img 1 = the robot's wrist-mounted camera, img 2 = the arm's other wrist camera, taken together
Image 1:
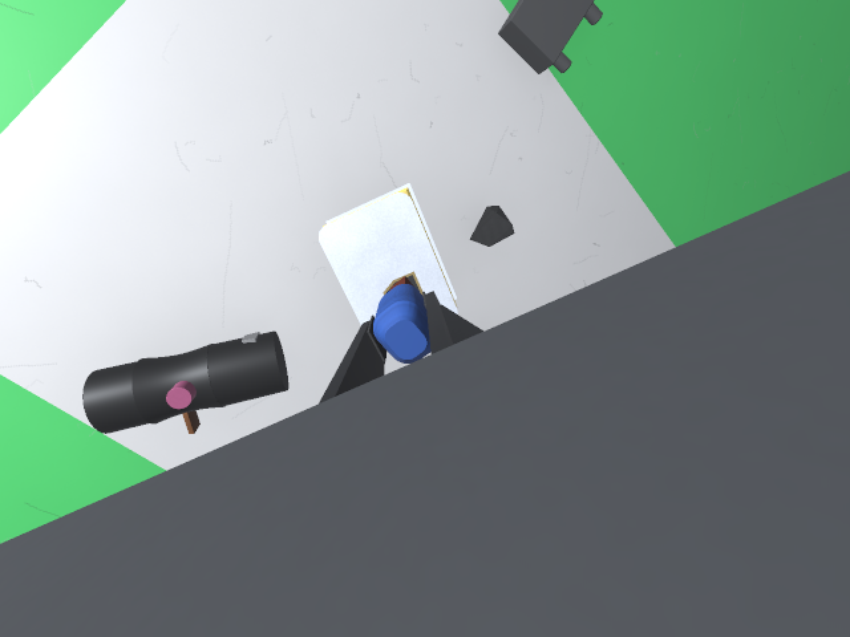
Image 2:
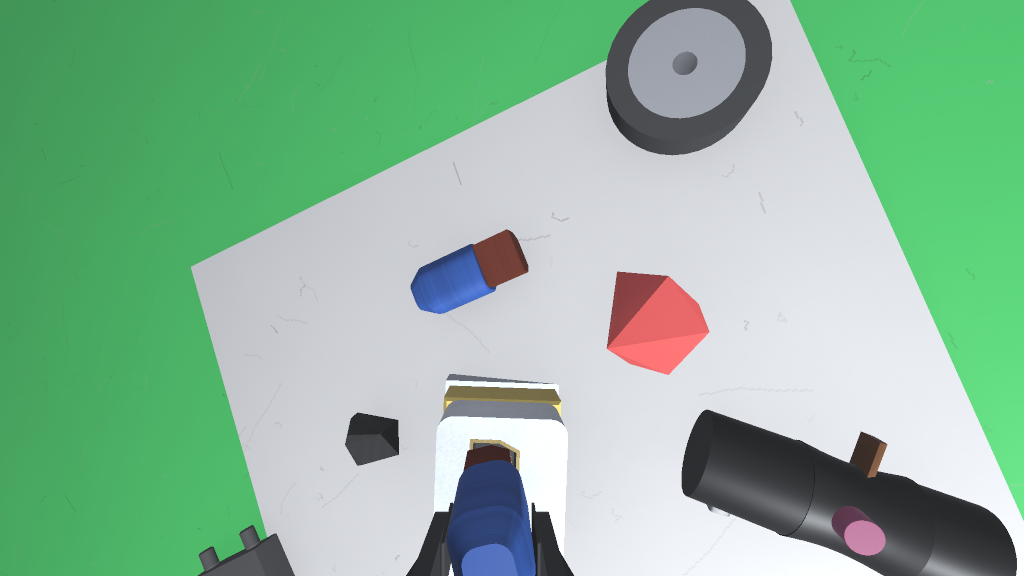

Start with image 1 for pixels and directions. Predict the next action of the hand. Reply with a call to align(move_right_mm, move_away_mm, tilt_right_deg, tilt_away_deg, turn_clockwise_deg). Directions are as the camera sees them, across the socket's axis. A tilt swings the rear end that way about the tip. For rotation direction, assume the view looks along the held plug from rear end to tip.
align(0.0, 0.0, 0, 0, 16)
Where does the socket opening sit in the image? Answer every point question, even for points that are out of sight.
(406, 300)
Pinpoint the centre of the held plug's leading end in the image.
(406, 300)
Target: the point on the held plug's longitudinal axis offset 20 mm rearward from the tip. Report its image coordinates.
(406, 316)
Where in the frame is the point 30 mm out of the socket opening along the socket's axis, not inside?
(406, 325)
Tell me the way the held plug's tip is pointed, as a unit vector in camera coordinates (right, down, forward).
[0.01, -0.30, 0.95]
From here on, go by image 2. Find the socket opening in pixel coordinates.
(493, 472)
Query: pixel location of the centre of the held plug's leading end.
(493, 472)
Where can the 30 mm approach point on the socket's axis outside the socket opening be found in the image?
(491, 534)
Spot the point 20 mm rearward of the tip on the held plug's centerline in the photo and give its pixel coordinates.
(492, 510)
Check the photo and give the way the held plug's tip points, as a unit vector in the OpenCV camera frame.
[0.00, -0.01, 1.00]
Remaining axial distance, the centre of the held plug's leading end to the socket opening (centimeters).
0.01 cm
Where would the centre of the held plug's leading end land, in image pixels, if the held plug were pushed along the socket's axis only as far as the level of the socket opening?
(493, 472)
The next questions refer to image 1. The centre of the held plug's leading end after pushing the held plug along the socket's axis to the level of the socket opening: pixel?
(406, 300)
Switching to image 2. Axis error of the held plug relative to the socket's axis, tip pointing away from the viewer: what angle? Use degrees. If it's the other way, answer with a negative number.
0
